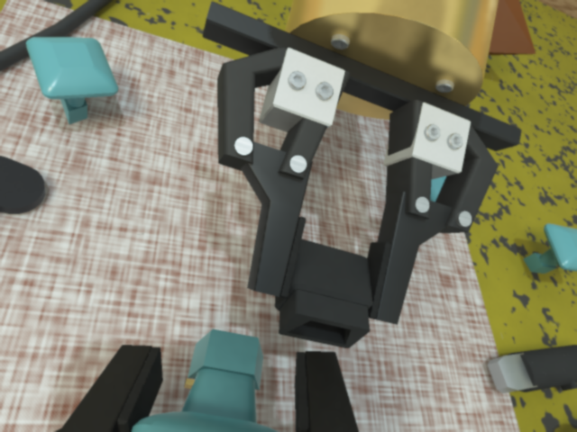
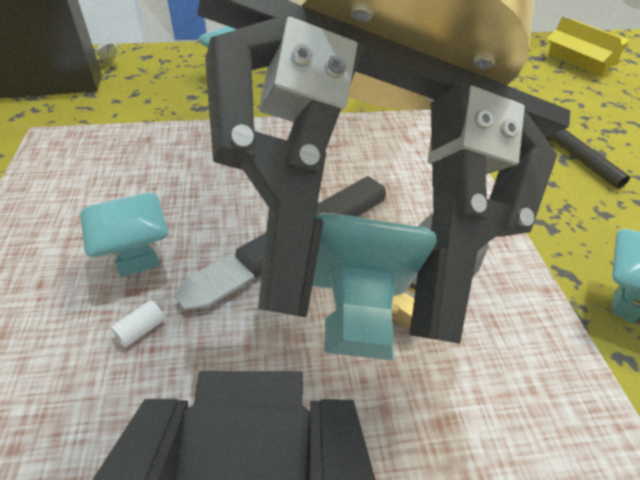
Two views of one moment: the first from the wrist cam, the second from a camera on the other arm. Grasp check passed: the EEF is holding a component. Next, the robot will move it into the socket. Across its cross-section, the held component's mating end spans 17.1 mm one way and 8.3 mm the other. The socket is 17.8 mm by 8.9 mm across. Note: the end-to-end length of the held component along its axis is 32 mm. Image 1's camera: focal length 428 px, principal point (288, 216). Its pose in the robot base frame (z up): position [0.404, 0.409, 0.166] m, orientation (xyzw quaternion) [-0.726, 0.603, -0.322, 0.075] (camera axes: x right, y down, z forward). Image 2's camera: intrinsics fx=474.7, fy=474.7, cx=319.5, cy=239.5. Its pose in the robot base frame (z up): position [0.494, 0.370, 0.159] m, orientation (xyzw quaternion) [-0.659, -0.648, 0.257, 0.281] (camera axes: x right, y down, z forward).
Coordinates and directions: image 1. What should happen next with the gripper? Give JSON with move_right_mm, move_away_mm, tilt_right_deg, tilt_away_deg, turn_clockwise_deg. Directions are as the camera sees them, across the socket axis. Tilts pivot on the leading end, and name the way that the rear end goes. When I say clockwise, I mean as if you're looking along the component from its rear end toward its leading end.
{"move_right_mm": 23.0, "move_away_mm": 8.8, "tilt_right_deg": 3, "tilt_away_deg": 1, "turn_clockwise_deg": 8}
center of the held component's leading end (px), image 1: (232, 340)
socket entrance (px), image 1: (323, 332)
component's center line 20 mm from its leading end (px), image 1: (217, 428)
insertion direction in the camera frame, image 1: [0.03, -0.75, 0.66]
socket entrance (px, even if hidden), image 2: (253, 382)
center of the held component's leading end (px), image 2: (363, 350)
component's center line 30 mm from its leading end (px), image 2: (362, 244)
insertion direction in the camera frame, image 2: [0.01, 0.80, -0.60]
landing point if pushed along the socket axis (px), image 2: (365, 382)
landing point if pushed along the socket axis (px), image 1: (236, 312)
